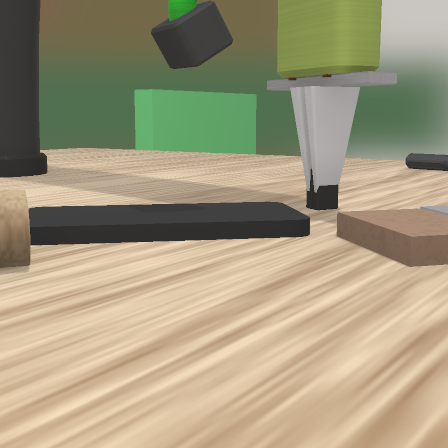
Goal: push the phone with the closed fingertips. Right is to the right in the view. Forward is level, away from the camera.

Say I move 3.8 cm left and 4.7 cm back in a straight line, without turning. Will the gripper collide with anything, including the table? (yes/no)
yes
